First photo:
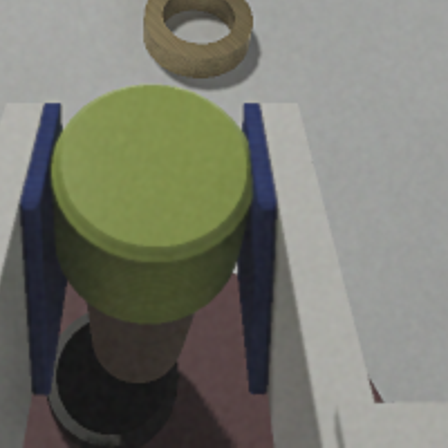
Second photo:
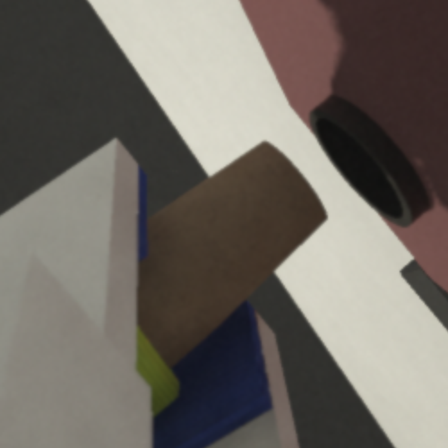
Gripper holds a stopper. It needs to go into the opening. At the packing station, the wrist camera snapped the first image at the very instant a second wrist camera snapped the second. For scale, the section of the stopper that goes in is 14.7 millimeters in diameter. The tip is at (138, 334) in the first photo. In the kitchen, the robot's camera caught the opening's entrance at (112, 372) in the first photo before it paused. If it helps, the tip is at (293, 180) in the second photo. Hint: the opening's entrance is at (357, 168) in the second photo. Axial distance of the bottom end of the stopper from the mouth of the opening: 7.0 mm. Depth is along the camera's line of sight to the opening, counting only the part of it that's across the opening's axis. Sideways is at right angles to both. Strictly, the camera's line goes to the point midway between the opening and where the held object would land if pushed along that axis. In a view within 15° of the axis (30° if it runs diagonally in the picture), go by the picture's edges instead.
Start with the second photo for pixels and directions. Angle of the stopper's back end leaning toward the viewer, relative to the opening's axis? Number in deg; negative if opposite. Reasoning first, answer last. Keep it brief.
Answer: If it were straight, the stopper would be seen about 78° from end-on
It's seen about 78° from end-on
Its back end leans 78 - 78 = 0°
Final answer: 0
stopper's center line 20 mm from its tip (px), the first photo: (145, 256)
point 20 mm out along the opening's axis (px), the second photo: (229, 273)
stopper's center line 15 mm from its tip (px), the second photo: (196, 259)
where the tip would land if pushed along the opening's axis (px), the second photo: (337, 145)
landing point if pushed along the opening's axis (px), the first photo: (136, 357)
